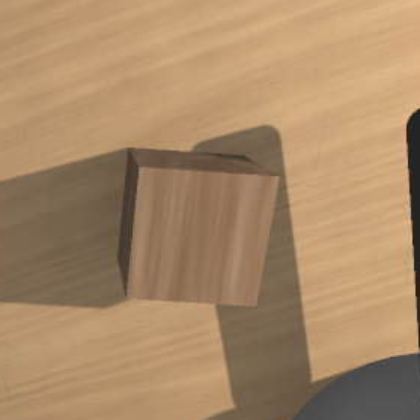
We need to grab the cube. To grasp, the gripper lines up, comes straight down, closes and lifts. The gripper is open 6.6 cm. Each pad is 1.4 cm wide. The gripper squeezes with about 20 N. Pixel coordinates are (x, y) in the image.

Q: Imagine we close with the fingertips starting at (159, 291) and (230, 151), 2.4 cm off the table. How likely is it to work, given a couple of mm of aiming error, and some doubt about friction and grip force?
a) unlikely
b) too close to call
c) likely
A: c
